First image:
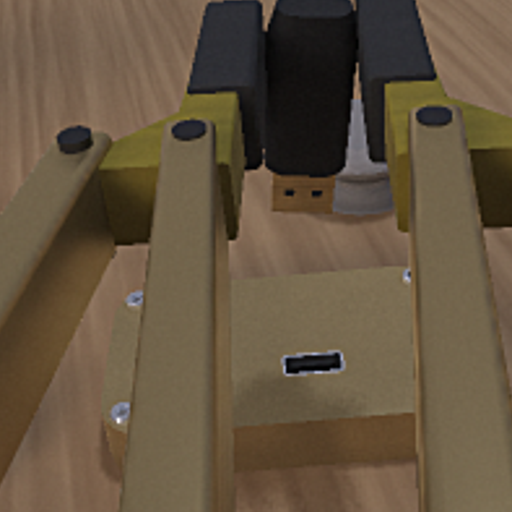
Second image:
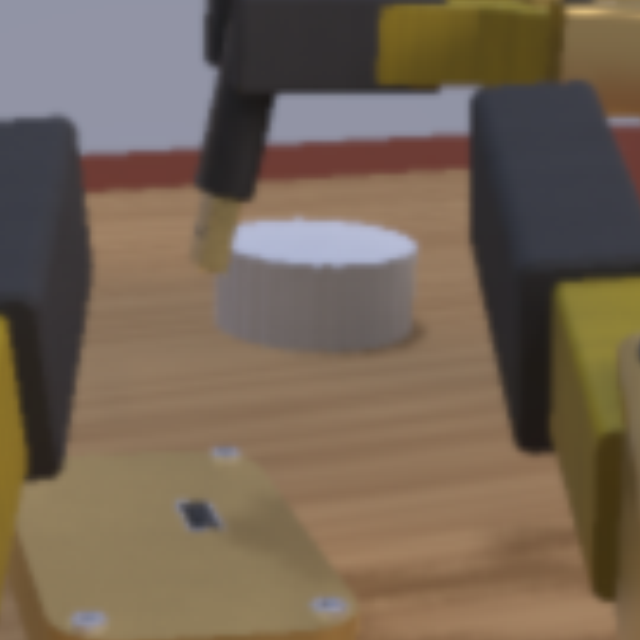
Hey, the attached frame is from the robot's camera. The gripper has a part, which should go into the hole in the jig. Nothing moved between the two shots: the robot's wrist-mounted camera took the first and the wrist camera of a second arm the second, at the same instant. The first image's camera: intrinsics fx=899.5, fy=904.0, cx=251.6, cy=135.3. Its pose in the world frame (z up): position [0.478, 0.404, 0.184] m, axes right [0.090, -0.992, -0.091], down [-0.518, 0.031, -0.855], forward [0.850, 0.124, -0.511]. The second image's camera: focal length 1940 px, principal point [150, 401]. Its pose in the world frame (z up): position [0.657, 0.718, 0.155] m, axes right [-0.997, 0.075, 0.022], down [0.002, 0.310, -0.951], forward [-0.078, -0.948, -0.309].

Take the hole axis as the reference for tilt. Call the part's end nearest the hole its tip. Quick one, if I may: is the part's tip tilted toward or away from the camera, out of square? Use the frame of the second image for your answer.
Toward

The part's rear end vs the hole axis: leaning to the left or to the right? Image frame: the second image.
right

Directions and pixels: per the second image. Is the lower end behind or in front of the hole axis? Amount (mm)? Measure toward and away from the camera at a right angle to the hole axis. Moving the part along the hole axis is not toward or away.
0 mm

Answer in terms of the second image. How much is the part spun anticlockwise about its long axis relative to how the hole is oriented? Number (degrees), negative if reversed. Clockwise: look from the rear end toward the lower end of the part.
-4
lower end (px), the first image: [301, 205]
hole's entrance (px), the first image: [313, 363]
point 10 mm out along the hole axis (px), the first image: [310, 330]
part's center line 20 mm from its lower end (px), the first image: [306, 130]
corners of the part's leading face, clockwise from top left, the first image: [271, 196], [331, 197], [332, 214], [271, 212]
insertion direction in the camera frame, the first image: [0.09, 0.85, 0.51]
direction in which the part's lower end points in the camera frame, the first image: [-0.01, 0.74, 0.68]
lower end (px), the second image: [206, 267]
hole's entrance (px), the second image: [199, 515]
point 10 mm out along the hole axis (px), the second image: [201, 460]
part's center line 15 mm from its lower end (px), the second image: [226, 176]
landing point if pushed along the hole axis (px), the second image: [198, 515]
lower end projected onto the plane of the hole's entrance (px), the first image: [313, 363]

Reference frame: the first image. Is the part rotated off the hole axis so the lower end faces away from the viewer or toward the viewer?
away

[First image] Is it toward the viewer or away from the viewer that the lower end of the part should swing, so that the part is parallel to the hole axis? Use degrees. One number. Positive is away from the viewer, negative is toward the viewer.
-12
